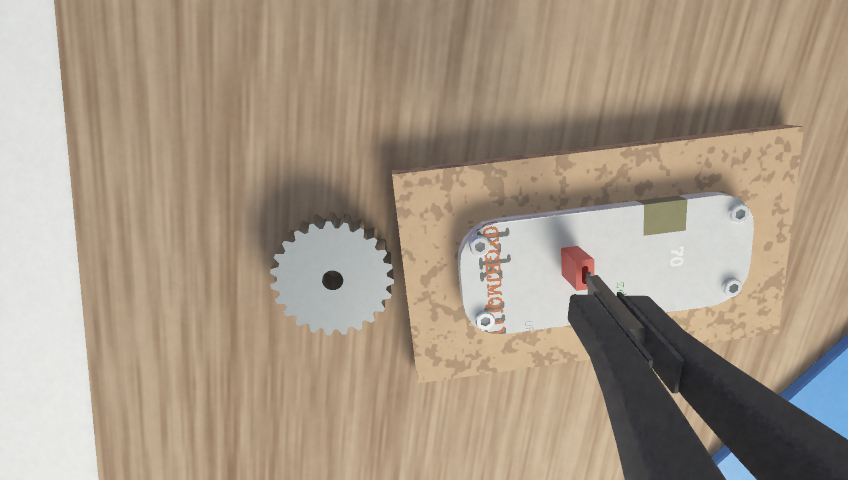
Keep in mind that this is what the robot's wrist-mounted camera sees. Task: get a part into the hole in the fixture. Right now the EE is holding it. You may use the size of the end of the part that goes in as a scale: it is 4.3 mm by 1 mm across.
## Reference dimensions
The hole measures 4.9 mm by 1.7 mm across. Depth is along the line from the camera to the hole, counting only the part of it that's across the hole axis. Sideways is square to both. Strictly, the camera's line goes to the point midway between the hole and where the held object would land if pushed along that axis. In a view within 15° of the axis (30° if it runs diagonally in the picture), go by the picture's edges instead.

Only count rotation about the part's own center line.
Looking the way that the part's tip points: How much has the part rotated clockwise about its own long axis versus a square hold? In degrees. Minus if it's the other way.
-7
